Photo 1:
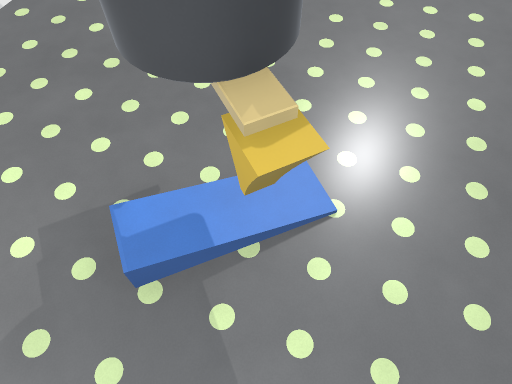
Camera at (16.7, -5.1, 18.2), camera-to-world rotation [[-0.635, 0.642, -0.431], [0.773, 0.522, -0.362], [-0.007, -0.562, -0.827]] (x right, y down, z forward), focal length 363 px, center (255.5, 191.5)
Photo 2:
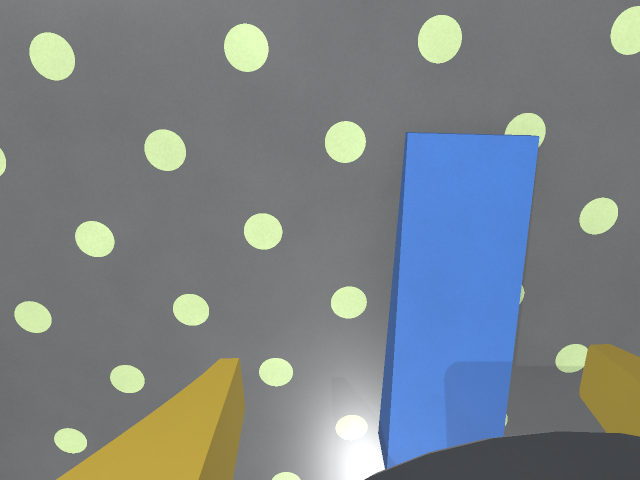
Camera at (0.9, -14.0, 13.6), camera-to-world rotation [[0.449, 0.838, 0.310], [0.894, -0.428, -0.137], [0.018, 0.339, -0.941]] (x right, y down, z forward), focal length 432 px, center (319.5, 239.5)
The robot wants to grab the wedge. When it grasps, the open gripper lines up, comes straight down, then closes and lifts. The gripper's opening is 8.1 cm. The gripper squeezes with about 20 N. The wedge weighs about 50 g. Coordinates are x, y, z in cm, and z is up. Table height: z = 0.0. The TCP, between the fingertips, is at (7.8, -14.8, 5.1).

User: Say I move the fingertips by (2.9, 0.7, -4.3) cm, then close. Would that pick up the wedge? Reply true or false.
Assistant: true

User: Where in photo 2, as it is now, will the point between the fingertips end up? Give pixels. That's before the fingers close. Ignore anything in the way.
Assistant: (436, 351)

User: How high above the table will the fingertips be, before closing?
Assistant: 0.8 cm

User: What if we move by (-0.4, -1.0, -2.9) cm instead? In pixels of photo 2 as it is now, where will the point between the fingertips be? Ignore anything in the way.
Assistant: (357, 317)
